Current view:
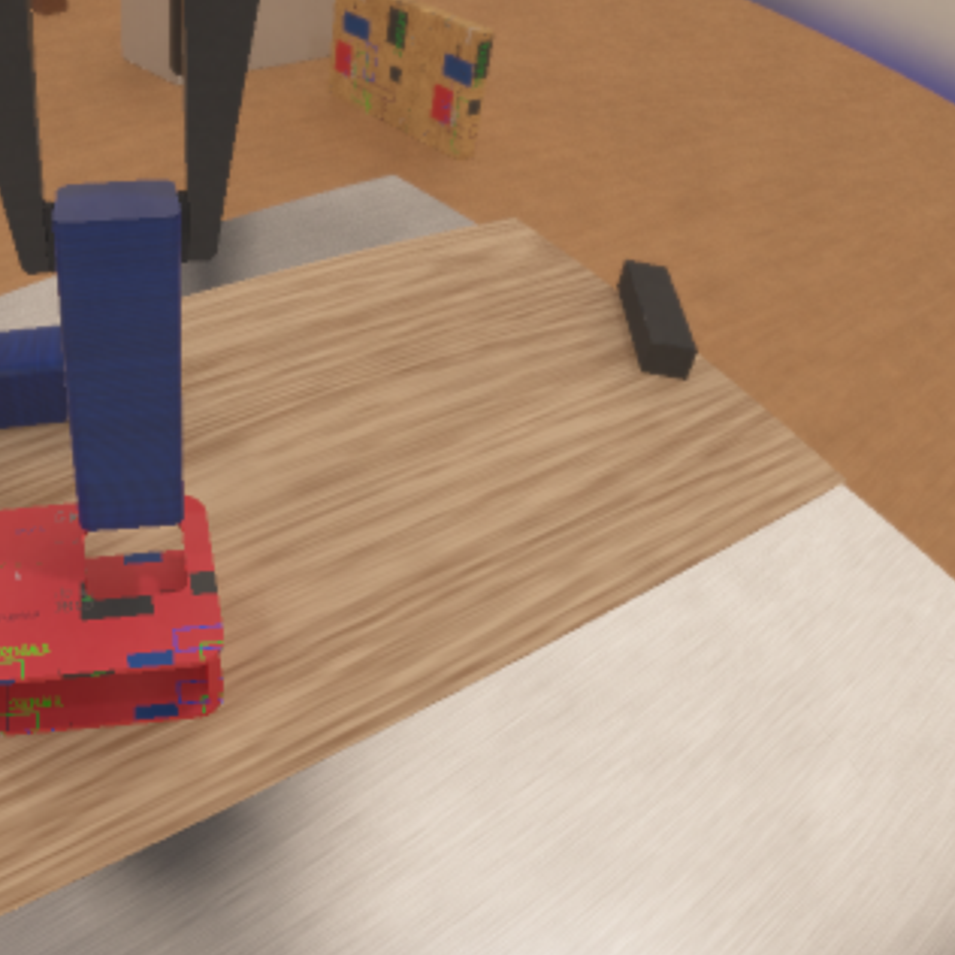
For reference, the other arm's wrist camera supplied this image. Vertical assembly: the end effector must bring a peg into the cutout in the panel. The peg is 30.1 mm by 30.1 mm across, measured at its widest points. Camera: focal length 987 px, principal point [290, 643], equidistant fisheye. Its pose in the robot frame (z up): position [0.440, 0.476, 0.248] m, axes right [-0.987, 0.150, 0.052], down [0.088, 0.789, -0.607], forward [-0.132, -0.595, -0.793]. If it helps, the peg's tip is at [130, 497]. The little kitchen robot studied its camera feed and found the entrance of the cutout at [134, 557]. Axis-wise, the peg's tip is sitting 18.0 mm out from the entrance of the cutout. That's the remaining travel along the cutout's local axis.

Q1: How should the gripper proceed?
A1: Swing the peg's top 8 degrees nearer to the camera, pivoting on its tip. Shift the peg 7.5 mm nearer to the camera. Then guide it straight in.
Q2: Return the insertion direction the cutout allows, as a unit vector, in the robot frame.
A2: [0.00, 0.00, -1.00]
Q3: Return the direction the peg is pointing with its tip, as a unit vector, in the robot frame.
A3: [0.02, 0.14, -0.99]
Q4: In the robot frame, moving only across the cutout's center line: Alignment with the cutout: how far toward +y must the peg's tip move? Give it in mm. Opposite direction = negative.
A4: +7.5
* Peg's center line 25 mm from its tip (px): [126, 425]
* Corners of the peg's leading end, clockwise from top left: [79, 472], [177, 465], [185, 524], [79, 532]
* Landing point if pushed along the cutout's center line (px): [134, 539]
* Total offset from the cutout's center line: 7.5 mm
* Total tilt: 8 degrees
